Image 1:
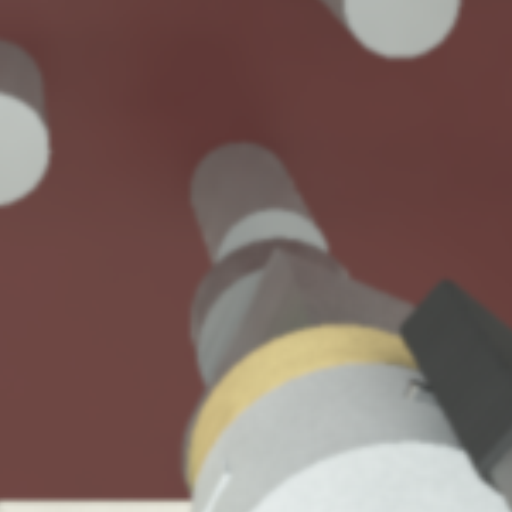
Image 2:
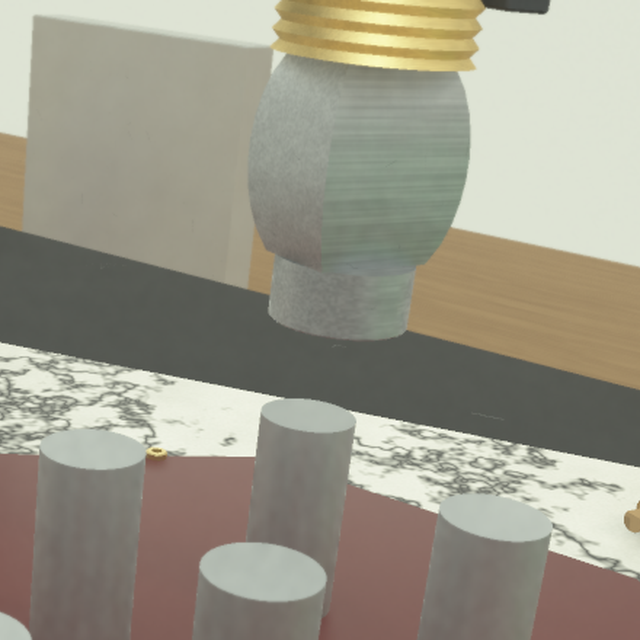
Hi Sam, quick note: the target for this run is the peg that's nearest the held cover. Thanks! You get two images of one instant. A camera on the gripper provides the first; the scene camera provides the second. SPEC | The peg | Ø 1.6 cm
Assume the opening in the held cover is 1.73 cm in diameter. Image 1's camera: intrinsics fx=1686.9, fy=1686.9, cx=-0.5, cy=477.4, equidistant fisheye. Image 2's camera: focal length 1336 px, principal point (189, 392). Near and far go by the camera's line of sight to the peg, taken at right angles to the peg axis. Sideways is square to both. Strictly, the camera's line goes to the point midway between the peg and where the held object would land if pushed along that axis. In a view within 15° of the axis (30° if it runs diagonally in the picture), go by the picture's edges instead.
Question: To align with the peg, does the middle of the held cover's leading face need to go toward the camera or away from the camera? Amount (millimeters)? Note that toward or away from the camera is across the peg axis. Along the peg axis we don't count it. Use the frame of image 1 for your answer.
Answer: toward, 0.6 mm

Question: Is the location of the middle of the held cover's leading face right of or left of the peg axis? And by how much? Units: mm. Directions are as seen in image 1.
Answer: left, 2.6 mm

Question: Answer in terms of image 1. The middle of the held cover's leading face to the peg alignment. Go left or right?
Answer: right

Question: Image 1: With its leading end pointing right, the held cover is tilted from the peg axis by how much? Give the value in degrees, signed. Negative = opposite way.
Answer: 0

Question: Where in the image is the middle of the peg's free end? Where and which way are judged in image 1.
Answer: (272, 263)

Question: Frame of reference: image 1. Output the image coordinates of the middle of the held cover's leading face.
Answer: (275, 318)

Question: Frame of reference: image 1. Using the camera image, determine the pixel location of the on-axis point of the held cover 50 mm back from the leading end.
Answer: (344, 492)

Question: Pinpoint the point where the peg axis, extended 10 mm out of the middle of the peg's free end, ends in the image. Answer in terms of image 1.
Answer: (283, 288)

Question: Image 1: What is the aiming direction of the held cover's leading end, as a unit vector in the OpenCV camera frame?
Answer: [0.00, -0.45, 0.89]

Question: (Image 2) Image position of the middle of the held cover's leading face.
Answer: (337, 320)

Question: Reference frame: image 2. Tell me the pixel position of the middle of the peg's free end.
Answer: (308, 415)

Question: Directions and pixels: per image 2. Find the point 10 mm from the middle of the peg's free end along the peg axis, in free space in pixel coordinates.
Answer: (315, 358)

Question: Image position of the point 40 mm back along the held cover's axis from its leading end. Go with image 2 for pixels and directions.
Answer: (370, 71)

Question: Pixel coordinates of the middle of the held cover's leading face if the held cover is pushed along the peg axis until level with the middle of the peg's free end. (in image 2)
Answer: (324, 416)

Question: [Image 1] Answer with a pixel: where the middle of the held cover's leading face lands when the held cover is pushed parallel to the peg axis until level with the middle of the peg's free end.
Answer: (257, 274)
